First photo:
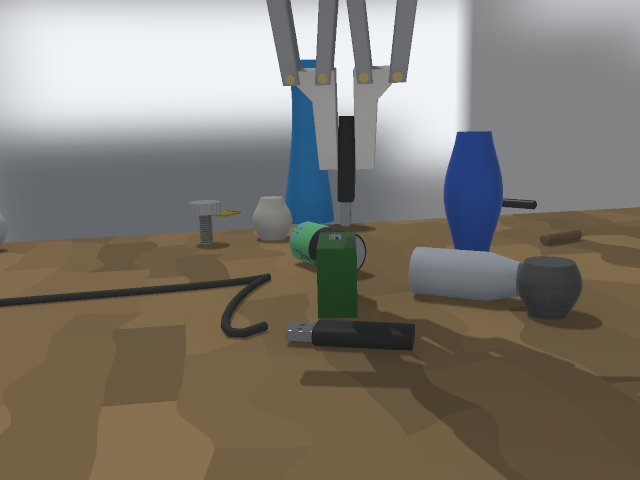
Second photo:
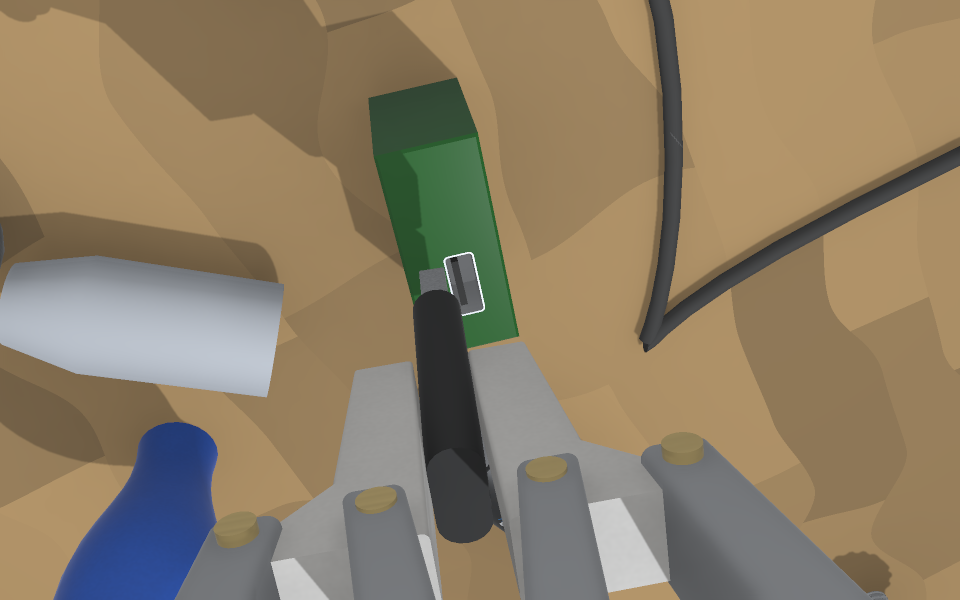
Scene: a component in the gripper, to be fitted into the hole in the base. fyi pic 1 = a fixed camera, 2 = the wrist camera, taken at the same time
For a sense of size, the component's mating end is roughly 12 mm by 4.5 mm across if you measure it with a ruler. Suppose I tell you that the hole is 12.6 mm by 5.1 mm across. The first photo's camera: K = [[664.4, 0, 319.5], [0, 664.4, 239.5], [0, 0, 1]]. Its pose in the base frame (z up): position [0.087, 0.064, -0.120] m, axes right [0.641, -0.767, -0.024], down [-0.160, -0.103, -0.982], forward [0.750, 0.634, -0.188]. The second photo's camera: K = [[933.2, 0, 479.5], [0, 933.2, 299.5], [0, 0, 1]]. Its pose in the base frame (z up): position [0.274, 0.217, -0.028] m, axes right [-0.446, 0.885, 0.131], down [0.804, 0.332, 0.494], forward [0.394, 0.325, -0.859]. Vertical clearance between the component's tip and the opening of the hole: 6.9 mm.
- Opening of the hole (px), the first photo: (335, 237)
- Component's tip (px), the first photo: (345, 224)
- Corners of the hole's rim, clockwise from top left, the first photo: (330, 234), (340, 234), (340, 239), (329, 239)
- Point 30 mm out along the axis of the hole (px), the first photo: (333, 177)
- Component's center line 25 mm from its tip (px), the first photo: (346, 173)
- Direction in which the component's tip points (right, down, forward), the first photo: [-0.01, 0.98, 0.19]
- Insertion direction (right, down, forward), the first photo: [0.02, 0.98, 0.19]
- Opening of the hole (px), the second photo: (464, 284)
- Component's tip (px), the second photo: (436, 297)
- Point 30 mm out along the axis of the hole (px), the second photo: (486, 374)
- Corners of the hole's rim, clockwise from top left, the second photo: (444, 258), (471, 252), (484, 309), (458, 315)
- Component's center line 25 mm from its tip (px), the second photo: (445, 376)
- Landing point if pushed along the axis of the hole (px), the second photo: (432, 279)
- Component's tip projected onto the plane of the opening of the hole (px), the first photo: (346, 237)

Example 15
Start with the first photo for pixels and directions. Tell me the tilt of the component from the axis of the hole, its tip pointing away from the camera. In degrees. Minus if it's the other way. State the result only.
0

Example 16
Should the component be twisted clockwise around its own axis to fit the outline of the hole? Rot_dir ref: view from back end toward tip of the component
No

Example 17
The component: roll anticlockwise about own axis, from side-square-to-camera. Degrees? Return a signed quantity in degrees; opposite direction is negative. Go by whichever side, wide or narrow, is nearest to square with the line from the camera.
-4

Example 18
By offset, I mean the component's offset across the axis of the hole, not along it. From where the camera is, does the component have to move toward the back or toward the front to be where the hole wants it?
back

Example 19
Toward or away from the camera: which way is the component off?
Toward the camera
